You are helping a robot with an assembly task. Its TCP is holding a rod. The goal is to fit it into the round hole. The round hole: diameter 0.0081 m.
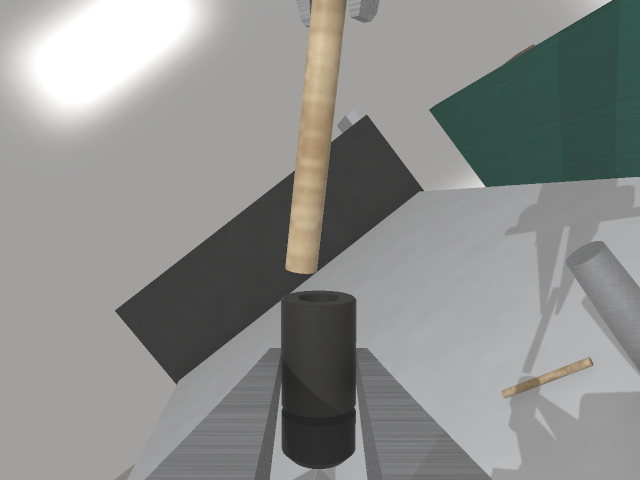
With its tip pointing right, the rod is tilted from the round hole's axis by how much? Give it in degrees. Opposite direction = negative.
-6.1

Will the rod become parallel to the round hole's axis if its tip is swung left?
no

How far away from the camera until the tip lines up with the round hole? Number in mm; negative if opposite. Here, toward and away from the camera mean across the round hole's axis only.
-1

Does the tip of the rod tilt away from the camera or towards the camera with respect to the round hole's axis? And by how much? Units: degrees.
5.0° away

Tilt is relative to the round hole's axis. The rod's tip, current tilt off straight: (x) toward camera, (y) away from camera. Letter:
y

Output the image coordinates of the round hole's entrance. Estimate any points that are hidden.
[318, 297]

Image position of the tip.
[301, 269]

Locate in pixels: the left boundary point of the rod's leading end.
[285, 267]

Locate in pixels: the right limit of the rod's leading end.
[316, 271]

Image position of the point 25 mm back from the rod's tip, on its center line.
[314, 143]

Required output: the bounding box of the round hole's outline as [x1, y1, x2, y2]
[298, 293, 338, 301]

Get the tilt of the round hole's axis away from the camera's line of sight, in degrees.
78.2

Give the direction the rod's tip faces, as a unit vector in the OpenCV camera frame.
[-0.11, 0.98, 0.17]

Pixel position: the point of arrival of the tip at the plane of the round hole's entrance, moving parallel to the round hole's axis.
[301, 296]

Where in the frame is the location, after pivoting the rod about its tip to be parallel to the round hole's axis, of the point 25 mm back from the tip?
[300, 142]

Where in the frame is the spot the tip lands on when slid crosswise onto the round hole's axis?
[318, 270]
